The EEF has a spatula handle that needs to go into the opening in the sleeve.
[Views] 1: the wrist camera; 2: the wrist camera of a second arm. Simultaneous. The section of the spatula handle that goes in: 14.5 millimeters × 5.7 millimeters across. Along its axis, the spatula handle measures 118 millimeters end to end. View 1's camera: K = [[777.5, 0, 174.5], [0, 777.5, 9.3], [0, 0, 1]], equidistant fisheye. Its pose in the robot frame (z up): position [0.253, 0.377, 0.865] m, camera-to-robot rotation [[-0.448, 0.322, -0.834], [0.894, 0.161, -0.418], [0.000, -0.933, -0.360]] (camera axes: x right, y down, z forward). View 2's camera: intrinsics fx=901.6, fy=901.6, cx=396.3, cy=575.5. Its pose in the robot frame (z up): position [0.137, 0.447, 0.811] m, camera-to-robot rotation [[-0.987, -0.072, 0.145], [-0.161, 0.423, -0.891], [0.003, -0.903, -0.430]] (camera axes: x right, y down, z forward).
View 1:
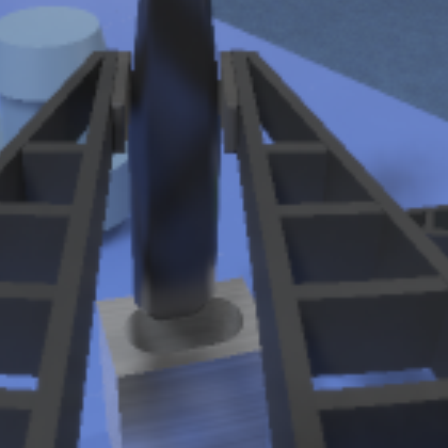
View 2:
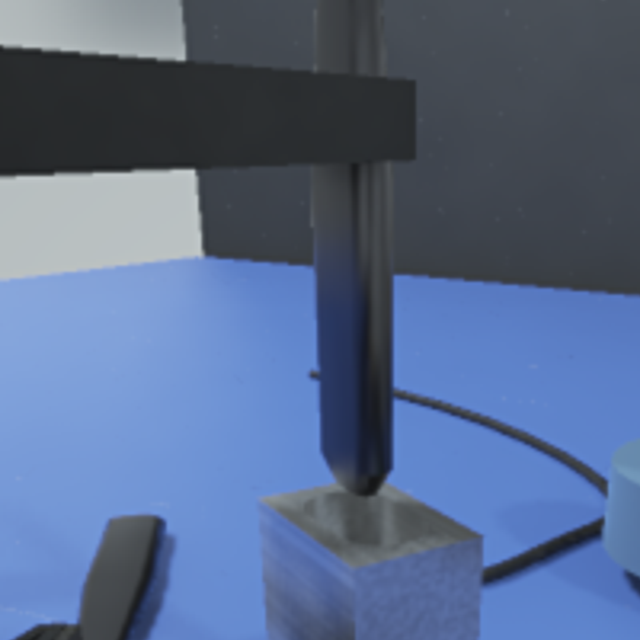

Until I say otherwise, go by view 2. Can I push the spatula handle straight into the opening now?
Yes. It's lined up and straight, so slide it straight in.
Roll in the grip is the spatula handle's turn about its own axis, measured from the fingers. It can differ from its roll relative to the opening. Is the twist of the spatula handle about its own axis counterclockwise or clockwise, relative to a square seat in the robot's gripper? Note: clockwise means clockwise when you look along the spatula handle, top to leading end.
counterclockwise
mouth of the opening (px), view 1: [184, 324]
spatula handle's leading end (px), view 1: [174, 311]
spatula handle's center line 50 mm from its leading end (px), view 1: [174, 55]
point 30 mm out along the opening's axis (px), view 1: [185, 189]
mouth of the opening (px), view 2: [365, 516]
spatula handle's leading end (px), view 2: [356, 486]
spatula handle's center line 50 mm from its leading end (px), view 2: [349, 75]
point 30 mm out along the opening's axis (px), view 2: [362, 292]
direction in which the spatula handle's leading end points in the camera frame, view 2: [0.00, 0.90, 0.43]
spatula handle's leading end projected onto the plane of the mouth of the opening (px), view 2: [356, 512]
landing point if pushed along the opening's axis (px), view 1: [174, 326]
